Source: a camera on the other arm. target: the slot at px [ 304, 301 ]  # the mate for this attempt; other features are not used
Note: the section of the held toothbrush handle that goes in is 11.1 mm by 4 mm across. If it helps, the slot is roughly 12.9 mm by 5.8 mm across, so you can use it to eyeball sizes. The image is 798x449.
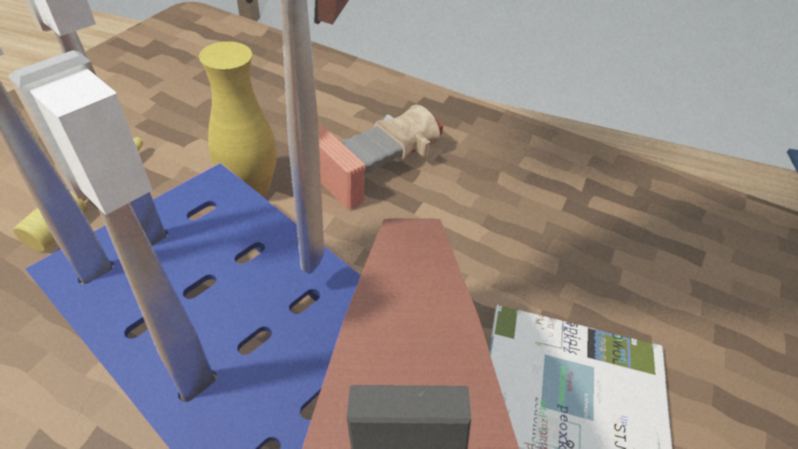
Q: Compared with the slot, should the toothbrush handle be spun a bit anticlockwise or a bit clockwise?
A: clockwise

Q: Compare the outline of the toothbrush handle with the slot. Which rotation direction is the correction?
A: Clockwise

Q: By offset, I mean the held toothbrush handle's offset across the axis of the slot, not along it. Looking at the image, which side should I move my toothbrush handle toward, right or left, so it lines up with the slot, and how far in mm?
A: Left, 4 mm

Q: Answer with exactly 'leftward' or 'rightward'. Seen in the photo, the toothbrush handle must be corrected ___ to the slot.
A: leftward

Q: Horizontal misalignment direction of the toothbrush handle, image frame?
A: right

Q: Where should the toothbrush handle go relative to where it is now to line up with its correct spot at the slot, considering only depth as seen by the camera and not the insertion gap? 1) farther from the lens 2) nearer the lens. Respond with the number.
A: 2

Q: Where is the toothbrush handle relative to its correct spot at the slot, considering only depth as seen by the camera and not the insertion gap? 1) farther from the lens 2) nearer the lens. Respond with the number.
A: 1

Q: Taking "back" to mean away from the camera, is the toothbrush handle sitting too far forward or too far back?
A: too far back
